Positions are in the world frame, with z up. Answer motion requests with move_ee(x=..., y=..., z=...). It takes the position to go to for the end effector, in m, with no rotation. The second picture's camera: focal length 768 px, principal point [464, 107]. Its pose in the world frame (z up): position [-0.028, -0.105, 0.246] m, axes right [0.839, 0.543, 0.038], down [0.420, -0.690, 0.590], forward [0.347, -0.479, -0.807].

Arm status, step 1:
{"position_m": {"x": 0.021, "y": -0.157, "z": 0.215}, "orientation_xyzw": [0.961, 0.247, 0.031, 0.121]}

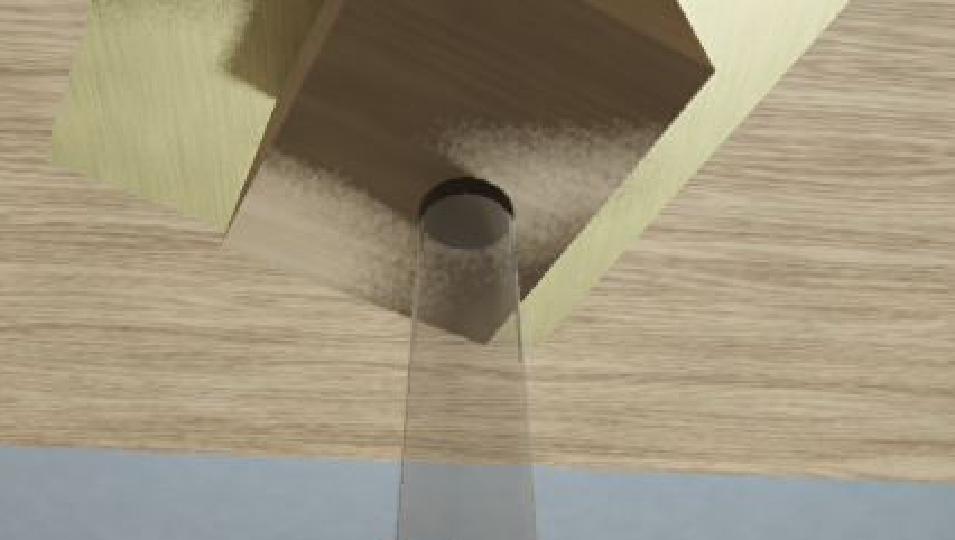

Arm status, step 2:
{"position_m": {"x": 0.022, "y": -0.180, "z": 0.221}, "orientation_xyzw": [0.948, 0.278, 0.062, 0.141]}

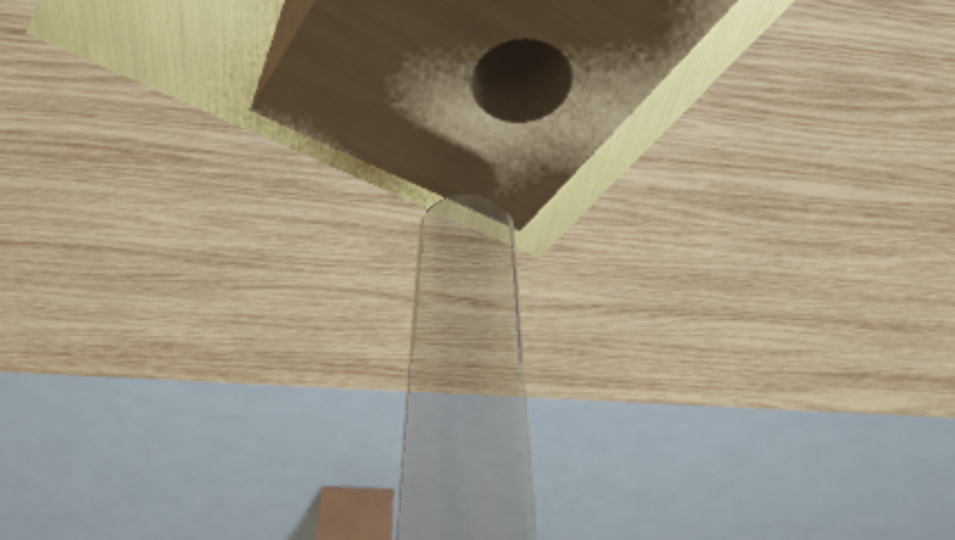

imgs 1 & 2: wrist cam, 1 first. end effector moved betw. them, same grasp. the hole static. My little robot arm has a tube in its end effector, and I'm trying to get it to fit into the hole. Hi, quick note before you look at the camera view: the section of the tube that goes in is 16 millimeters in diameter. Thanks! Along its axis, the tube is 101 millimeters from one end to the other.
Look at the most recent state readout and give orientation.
[0.948, 0.278, 0.062, 0.141]
